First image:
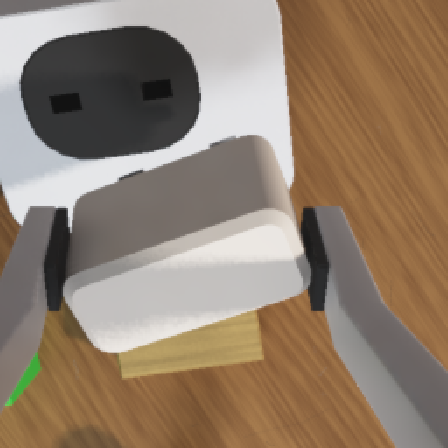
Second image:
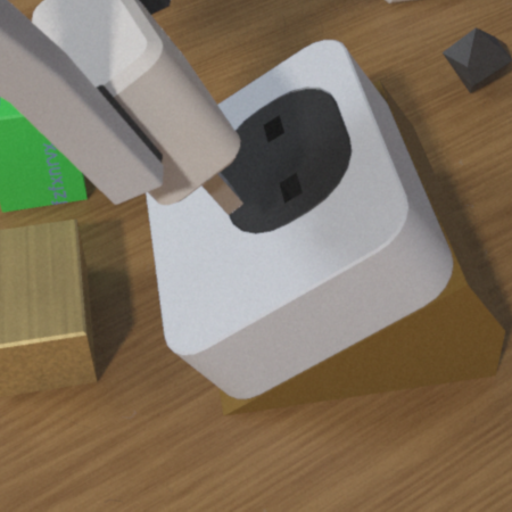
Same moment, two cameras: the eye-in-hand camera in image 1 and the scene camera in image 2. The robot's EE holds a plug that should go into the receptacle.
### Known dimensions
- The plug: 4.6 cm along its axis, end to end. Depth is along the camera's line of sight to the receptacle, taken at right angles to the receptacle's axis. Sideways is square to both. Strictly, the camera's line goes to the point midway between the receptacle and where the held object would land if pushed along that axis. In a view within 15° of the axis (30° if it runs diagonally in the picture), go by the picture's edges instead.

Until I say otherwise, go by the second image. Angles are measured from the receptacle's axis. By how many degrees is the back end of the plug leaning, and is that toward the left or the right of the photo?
3°, toward the right.

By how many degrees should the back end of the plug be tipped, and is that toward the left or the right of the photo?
3°, toward the left.

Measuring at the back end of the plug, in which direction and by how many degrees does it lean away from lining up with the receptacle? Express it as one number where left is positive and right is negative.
-3°

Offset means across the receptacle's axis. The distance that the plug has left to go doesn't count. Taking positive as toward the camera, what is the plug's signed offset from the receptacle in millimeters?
+11 mm

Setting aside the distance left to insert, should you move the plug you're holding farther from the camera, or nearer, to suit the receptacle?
Farther

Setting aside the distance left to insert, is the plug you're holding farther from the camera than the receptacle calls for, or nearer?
Nearer

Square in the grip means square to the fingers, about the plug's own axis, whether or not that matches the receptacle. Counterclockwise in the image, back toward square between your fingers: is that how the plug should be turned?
No

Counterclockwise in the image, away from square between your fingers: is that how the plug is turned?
Yes

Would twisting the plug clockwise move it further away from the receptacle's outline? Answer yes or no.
No

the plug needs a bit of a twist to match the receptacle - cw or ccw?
cw

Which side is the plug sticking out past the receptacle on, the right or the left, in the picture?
left

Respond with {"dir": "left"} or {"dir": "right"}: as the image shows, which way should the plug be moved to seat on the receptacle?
{"dir": "right"}

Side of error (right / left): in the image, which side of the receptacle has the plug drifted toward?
Left

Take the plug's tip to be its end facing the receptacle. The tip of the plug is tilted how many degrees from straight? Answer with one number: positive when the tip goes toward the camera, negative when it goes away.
-3°

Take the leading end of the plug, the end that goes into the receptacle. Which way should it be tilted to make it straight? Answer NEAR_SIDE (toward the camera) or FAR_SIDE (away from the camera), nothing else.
NEAR_SIDE
